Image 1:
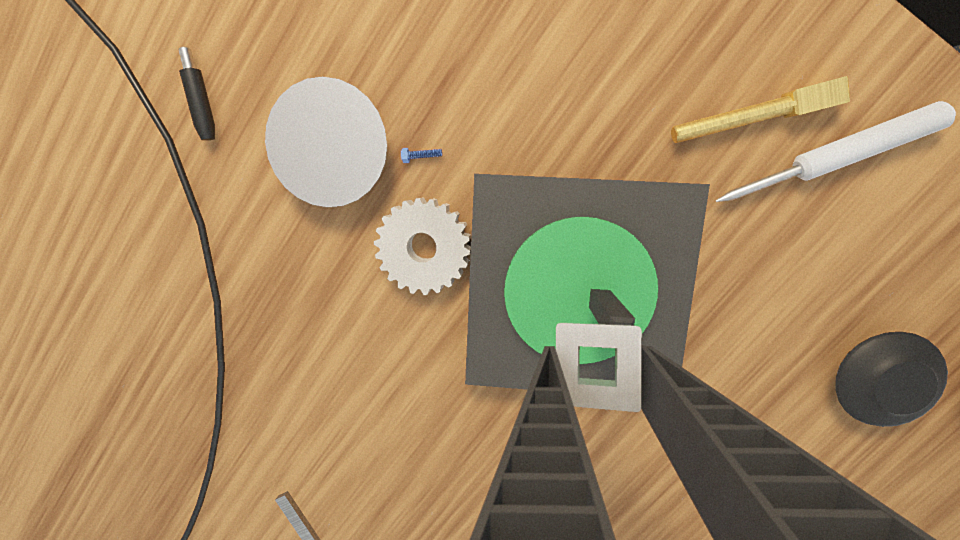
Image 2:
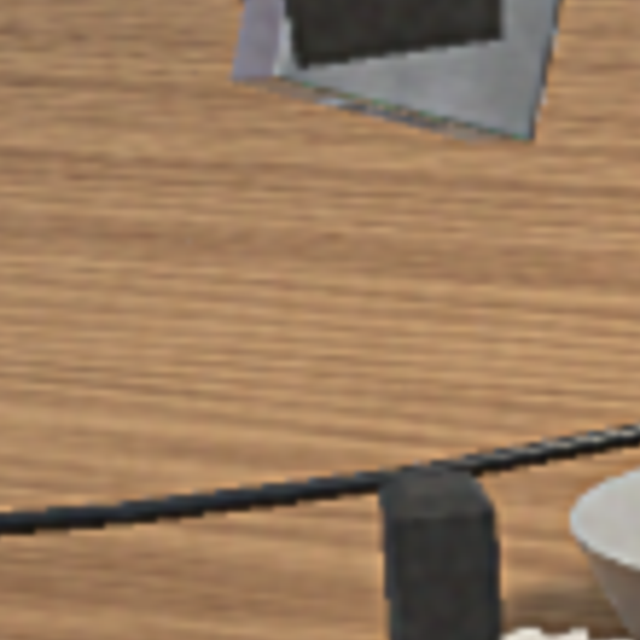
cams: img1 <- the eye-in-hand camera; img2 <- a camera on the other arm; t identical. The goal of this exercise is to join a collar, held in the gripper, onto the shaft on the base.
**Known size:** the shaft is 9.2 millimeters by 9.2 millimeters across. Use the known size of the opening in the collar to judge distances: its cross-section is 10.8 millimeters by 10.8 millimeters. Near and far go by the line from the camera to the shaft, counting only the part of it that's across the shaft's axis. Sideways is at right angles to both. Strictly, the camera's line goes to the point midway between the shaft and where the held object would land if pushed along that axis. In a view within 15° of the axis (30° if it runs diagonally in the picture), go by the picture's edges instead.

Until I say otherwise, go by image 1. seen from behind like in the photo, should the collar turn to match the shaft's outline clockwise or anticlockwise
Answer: clockwise
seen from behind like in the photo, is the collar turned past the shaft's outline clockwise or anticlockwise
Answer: anticlockwise
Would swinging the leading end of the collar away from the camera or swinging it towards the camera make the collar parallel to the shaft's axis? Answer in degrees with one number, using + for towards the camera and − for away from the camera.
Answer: 20
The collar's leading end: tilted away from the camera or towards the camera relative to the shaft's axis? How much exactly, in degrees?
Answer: Away, 20°
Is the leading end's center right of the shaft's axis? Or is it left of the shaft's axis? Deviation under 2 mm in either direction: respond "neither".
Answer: Left
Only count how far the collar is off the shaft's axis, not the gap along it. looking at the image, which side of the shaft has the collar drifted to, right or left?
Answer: left
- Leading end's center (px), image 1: x=597, y=361
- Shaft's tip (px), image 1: x=622, y=330
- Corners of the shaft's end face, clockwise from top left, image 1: x=615, y=322, x=631, y=323, x=629, y=338, x=613, y=337
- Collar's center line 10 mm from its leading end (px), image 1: x=597, y=364
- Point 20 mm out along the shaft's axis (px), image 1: x=636, y=349
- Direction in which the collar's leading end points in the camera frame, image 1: [0.26, 0.10, 0.96]
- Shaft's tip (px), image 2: x=436, y=483
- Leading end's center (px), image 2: x=378, y=112
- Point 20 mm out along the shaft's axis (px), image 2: x=423, y=258
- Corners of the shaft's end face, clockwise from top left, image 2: x=397, y=476, x=464, y=470, x=475, y=490, x=407, y=496
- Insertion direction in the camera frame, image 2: [0.02, 0.90, 0.43]
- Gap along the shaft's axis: 30 mm
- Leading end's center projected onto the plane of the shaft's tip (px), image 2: x=398, y=438
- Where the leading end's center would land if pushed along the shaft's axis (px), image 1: x=582, y=330
